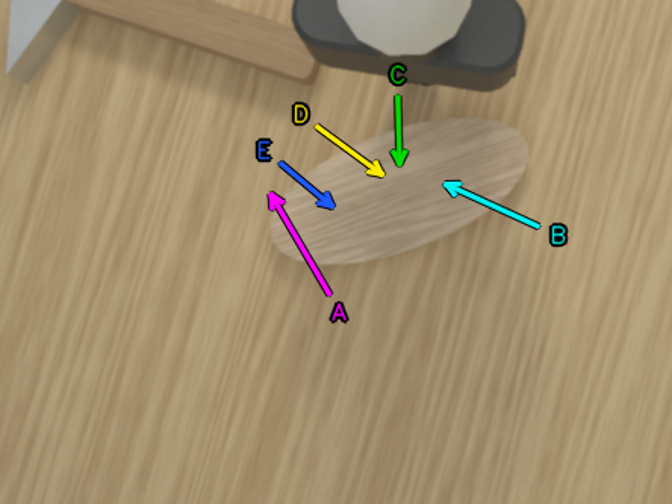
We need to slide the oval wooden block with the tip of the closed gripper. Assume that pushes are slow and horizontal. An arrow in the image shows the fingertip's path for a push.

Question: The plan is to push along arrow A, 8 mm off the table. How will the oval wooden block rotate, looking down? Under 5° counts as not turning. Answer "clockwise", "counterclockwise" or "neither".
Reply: clockwise
